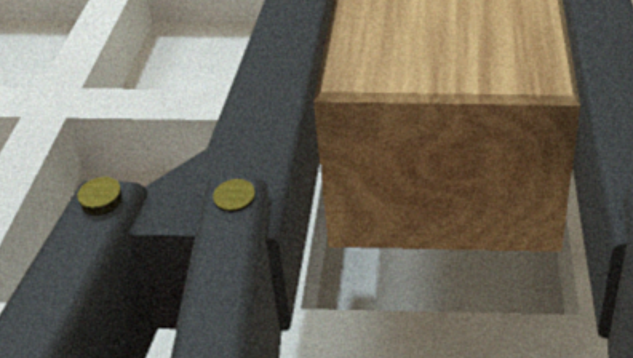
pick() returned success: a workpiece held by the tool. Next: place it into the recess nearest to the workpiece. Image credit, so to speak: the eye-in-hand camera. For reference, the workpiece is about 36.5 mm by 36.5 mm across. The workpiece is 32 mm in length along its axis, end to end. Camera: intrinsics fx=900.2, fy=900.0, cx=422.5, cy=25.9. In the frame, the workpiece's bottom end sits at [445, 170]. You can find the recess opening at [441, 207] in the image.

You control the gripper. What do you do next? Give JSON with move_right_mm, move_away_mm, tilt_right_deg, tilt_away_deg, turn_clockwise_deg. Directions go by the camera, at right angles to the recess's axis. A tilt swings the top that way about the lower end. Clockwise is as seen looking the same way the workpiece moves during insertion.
{"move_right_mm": -0.7, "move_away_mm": -2.5, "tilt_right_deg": 0, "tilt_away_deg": 0, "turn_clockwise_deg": 0}
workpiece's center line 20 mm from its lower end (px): [446, 81]
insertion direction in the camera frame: [0.01, 0.81, 0.59]
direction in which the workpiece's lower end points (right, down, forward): [0.01, 0.81, 0.59]
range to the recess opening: 16.1 cm
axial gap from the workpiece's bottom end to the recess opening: 6 mm
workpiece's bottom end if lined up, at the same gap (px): [441, 181]
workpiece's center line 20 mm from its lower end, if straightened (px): [446, 81]
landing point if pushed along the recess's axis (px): [445, 196]
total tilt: 0°
